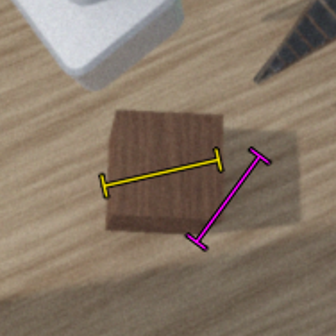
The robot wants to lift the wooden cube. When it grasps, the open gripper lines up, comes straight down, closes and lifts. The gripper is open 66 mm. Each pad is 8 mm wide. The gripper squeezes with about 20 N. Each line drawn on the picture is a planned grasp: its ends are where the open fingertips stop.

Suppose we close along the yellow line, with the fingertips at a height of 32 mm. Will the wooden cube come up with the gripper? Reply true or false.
true
